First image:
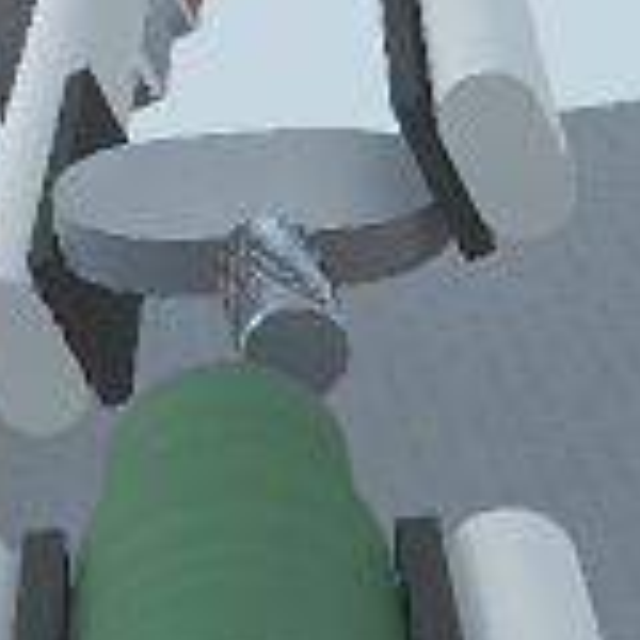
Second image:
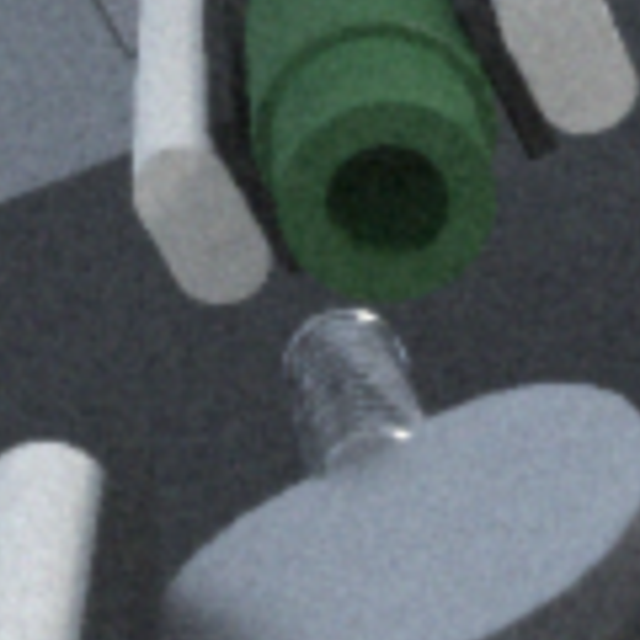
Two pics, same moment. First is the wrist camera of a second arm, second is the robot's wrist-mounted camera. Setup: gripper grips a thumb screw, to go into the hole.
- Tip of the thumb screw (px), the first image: (295, 354)
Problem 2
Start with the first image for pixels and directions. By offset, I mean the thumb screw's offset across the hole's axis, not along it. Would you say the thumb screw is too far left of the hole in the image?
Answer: No
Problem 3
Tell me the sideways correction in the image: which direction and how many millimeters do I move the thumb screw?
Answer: Left, 5 mm
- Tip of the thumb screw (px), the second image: (342, 362)
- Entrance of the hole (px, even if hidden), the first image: (227, 472)
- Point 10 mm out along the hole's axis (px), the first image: (223, 397)
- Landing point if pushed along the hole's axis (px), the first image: (309, 482)
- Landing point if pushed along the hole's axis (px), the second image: (328, 243)
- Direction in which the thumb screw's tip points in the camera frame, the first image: [0.02, 0.29, -0.96]
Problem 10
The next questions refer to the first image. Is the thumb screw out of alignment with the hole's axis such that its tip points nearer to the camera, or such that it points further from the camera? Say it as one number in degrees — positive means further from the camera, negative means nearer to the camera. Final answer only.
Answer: -0.9
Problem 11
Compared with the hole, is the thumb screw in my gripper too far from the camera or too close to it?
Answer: It's too far from the camera.
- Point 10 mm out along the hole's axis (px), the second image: (398, 265)
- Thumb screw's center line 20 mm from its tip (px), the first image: (262, 241)
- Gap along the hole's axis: 18 mm
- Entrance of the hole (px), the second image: (387, 203)
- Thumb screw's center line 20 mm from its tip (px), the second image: (389, 523)
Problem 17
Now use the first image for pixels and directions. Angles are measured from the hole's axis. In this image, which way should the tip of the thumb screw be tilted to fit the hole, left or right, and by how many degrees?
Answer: Left, 4.3 degrees
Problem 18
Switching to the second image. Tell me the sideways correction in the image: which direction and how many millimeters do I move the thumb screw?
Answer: Right, 5 mm
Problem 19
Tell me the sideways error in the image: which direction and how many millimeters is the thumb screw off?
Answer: Left, 5 mm
